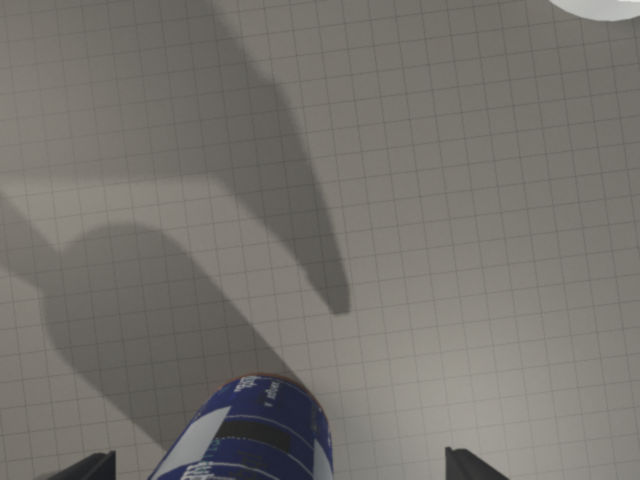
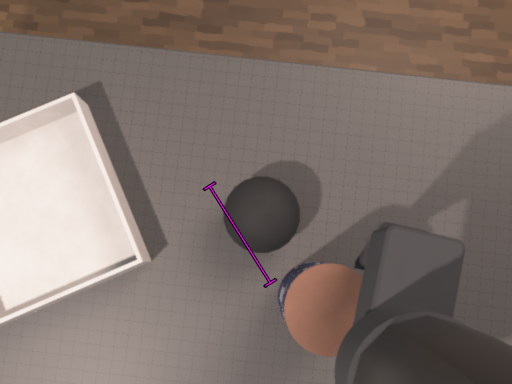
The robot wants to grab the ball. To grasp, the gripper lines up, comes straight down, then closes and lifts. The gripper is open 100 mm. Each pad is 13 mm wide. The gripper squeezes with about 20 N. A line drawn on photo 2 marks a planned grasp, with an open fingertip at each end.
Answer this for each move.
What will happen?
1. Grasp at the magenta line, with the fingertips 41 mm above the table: A finger hits the can on the way in.
